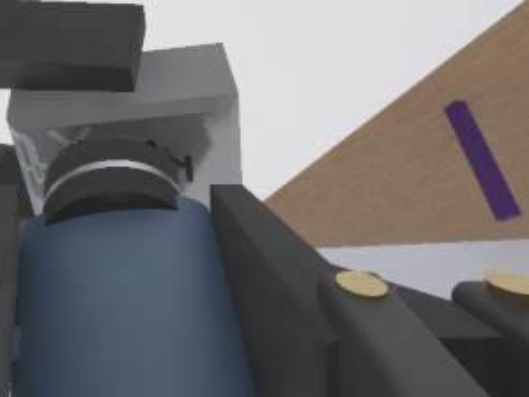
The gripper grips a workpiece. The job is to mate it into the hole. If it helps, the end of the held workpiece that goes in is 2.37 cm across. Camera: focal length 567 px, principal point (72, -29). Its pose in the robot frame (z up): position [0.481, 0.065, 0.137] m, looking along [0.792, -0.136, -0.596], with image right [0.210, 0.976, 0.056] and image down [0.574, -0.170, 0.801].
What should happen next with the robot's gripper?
Swing the workpiece's back end 3.0° left, pivoting on its leading end. Shift the workpiece 0.8 mm right and 3.2 mm away from the camera. Then push it straight in.
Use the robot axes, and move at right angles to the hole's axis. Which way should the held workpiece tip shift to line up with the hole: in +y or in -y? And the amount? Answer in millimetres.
0.2 mm +y
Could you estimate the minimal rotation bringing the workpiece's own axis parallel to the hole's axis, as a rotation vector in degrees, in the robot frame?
[3, -1, 1]
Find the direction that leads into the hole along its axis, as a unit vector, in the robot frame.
[0.42, 0.00, -0.91]
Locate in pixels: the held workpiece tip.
(110, 183)
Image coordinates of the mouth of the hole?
(114, 183)
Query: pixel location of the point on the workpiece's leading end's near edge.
(109, 138)
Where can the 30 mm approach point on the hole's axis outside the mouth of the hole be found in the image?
(121, 361)
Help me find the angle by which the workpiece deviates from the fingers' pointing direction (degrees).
30.9
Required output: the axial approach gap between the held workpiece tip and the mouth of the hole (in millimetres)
2.7
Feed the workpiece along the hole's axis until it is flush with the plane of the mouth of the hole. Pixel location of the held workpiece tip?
(110, 171)
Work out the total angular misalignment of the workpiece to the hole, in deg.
3.1
